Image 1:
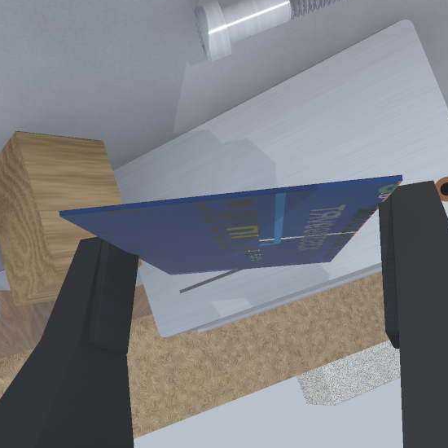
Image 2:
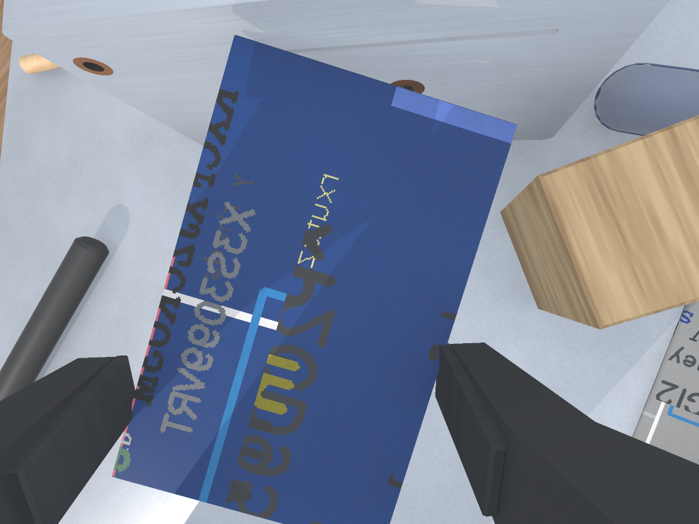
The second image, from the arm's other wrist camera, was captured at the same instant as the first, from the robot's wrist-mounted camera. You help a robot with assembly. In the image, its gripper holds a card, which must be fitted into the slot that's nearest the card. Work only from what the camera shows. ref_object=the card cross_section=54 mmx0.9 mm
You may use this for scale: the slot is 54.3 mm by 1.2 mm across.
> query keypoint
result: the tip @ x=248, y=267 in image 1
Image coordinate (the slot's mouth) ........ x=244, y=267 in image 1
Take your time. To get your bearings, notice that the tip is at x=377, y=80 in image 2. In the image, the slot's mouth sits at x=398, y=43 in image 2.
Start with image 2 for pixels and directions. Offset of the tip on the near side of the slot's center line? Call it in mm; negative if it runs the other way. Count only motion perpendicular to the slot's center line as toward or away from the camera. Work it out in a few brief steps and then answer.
Image 2: tip at x=377, y=80, slot at x=398, y=43
Image 1: tip at x=248, y=267, slot at x=244, y=267
Let g be the gap along the axis, d the offset away from image 2's camera, and s the offset to the right in image 2
s ≈ -3.4 mm
In image 2 it looks 5.9 mm out along the axis: 0.86 g + 0.51 d + 0.01 s = 5.9
In image 1 it looks 0.0 mm across the axis (down is positive): -0.95 d + 0.31 s = 0.0
Solving: g = 7.6 mm, d = -1.1 mm
So: +1.1
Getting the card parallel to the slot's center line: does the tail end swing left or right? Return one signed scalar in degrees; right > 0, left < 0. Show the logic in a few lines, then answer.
Tip at x=377, y=80
50 mm back along its center line: x=300, y=338
If it were straight, that would be at x=363, y=353
The difference has a component of 64.8 px left
At about 5.36 px/mm, that's 64.8 / 5.36 = 12.1 mm
Its tail end leans asin(12.1 / 50) = 14° that way, so its tip points right
So: +14
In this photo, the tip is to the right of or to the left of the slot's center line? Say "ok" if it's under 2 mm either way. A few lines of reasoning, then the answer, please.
Tip at x=377, y=80, slot at x=398, y=43
Gap along the axis ≈ 7.6 mm
Pushed straight in, it lands at x=379, y=39
Its miss has a component of 18.4 px left
Scale that way ≈ 5.43 px/mm
Offset = 18.4 / 5.43 = 3.4 mm
So: Left
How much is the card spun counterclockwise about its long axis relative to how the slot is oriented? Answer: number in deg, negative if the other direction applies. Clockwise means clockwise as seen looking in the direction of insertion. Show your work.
Across its tip, its midline runs from x=242, y=37 to x=509, y=122
Matched to the slot, that would run from x=255, y=55 to x=521, y=109
So it's rolled about 15° clockwise
So: -15
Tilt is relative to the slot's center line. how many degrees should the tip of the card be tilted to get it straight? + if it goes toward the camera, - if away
-3°
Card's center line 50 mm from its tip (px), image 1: x=238, y=239
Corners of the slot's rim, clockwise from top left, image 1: x=181, y=289, x=314, y=238, x=315, y=241, x=182, y=292
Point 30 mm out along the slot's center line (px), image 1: x=216, y=263
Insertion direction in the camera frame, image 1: [0.37, -0.01, 0.93]
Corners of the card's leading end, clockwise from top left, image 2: x=242, y=36, x=510, y=121, x=508, y=123, x=243, y=38
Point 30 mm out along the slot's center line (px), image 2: x=389, y=203
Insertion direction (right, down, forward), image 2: [0.05, -1.00, 0.02]
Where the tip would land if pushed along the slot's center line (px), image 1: x=254, y=268
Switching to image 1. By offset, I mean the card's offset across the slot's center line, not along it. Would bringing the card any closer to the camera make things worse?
Yes
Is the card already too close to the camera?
Yes
